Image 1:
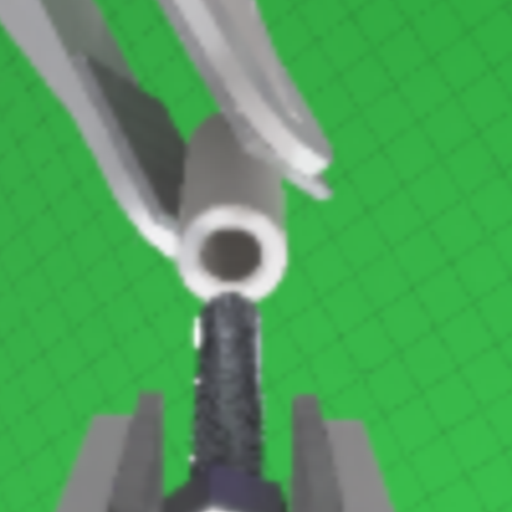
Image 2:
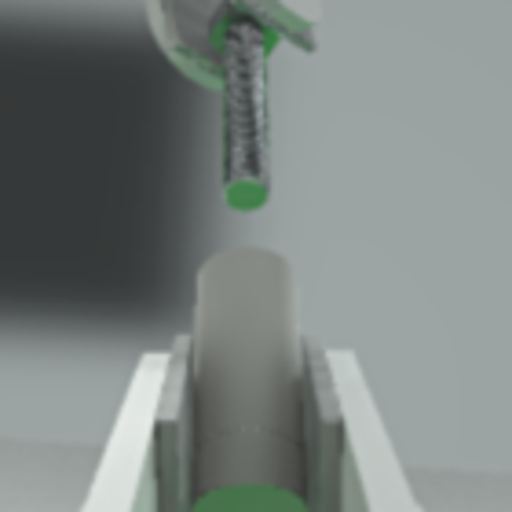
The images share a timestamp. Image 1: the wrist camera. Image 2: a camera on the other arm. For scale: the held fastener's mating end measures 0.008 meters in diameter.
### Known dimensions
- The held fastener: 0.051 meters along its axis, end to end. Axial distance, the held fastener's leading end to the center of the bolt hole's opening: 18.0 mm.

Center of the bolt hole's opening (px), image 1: [231, 257]
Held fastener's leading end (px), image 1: [230, 317]
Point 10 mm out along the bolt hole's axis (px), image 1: [230, 289]
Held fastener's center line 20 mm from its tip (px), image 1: [228, 398]
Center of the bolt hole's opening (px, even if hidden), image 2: [247, 278]
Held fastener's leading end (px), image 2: [246, 196]
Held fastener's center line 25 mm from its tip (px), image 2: [245, 99]
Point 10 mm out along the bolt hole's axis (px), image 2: [246, 231]
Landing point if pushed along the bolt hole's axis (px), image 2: [247, 278]
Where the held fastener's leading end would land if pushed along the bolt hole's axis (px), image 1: [231, 257]
